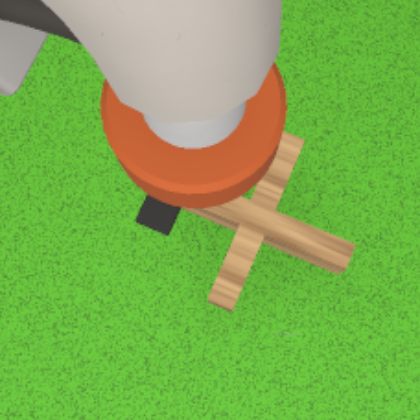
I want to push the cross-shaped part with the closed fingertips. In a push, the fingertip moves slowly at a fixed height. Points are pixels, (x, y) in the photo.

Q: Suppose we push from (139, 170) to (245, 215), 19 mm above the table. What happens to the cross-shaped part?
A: It slides along with almost no turn.
